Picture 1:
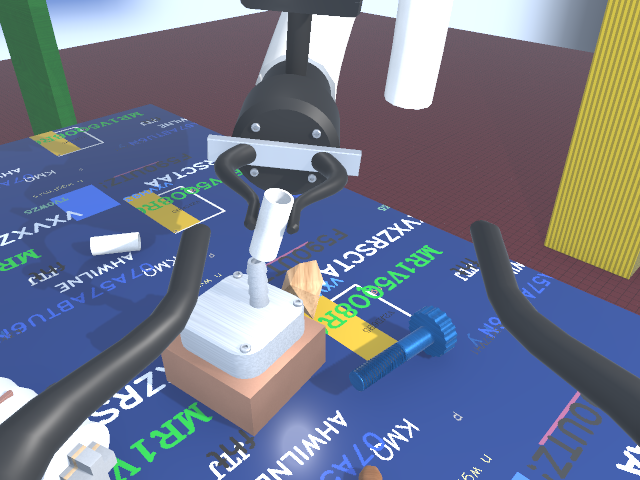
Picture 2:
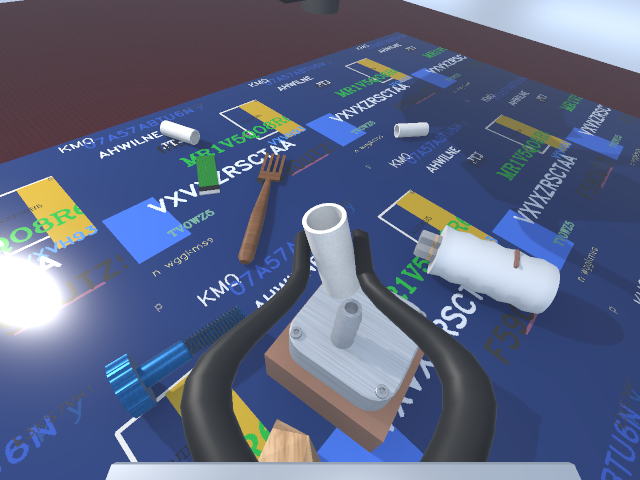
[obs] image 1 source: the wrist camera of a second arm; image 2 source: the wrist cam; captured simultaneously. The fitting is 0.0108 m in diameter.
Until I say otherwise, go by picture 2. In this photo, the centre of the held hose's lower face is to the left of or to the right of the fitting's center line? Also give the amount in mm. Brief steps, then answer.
Lower end at (342, 284), fitting at (351, 307)
Gap along the axis ≈ 8.6 mm
Pushed straight on, it lands at (339, 295)
Its miss has a component of 15.0 px left
Scale that way ≈ 2.55 px/mm
Offset = 15.0 / 2.55 = 5.9 mm
So: left, 5.9 mm

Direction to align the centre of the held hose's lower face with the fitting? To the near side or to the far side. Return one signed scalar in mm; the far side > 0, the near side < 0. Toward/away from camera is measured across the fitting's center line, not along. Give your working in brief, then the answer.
Picture 2: lower end at (342, 284), fitting at (351, 307)
Picture 1: lower end at (262, 252), fitting at (256, 260)
Let g be the gap along the axis, d the offset away from picture 2's camera, and s the offset to the right in picture 2
s ≈ -5.9 mm
In picture 2 it looks 7.3 mm out along the axis: 0.51 g + 0.86 d + 0.04 s = 7.3
In picture 1 it looks 3.7 mm out along the axis: 0.82 g - 0.51 d + 0.25 s = 3.7
Solving: g = 8.6 mm, d = 3.7 mm
So: -3.7
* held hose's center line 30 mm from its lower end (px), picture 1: (277, 204)
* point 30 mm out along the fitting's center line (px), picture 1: (251, 209)
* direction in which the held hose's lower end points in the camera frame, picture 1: [-0.28, 0.76, 0.58]
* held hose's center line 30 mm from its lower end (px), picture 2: (326, 227)
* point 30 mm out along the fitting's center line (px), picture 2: (365, 261)
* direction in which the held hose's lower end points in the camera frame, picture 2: [0.21, 0.69, 0.69]
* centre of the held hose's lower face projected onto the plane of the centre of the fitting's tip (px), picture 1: (263, 266)

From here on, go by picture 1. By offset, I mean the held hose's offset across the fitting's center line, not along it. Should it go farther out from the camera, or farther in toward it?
Farther out from the camera, 5.9 mm.

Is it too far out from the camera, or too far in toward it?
Too far in toward the camera, 5.9 mm.
